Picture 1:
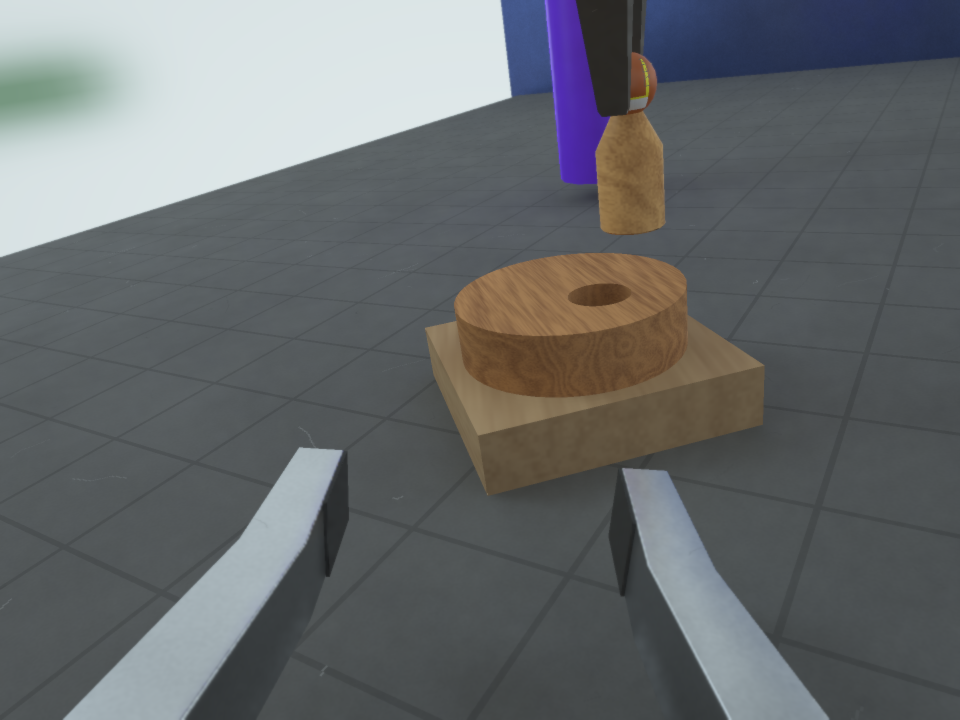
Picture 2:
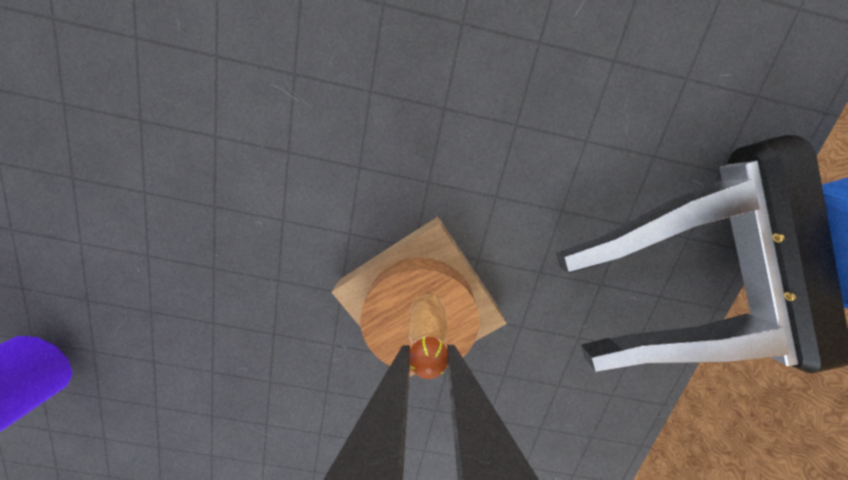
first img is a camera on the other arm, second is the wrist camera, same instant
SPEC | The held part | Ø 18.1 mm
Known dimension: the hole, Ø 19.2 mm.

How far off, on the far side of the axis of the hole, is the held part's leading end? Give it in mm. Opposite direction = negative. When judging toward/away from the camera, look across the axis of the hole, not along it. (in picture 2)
-11.0
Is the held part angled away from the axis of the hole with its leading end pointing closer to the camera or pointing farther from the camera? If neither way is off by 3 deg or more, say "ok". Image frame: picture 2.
ok
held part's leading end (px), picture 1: [632, 226]
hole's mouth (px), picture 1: [599, 294]
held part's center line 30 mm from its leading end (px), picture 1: [627, 117]
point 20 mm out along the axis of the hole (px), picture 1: [594, 230]
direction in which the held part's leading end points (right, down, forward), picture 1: [0.14, 0.90, 0.42]
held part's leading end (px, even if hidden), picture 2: [427, 309]
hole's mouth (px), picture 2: [427, 307]
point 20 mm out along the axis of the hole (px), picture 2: [428, 326]
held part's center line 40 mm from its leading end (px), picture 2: [428, 359]
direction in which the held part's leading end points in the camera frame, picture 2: [0.00, -0.30, 0.95]
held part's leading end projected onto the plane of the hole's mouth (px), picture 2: [427, 291]
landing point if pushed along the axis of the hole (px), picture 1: [636, 293]
